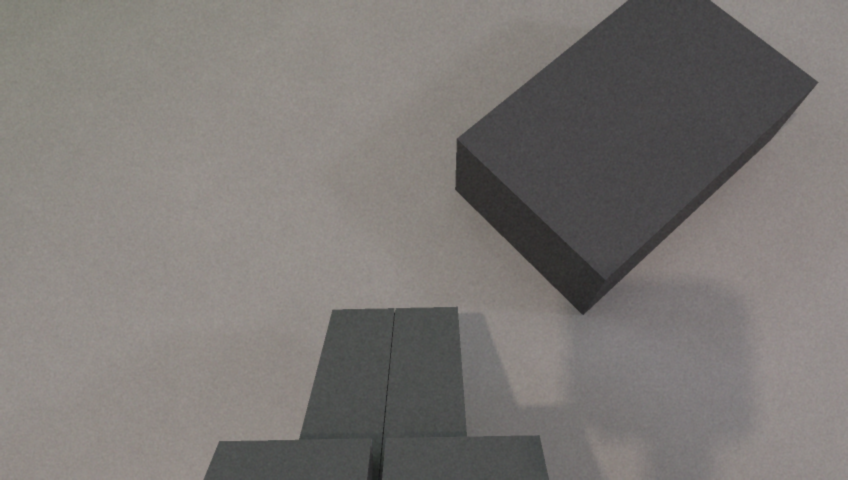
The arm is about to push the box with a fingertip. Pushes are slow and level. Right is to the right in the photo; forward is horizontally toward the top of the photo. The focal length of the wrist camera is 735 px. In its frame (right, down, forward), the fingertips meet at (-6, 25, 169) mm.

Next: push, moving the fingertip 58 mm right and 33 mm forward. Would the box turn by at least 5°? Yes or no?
Yes

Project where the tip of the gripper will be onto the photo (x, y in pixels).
(634, 214)

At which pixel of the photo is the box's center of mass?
(625, 139)

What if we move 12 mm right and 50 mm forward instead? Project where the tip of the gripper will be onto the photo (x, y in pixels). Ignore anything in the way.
(447, 155)

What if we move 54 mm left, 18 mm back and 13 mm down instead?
(175, 435)

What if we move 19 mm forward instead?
(398, 272)

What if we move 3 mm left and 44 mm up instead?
(365, 288)
